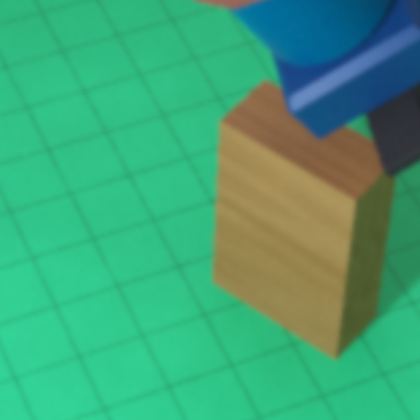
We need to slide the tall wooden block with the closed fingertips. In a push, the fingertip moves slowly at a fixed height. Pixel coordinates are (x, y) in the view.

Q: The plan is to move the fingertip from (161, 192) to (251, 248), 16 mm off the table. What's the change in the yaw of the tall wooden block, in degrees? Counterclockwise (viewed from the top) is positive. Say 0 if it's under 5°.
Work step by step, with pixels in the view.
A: In the view, it goes mostly right.
The center of mass is at (301, 222). Projected to the push's height, it's at (296, 275).
The push's line passes through the center of mass.
Pushing right, through the center of mass, slides it with almost no turn.
Answer: 0
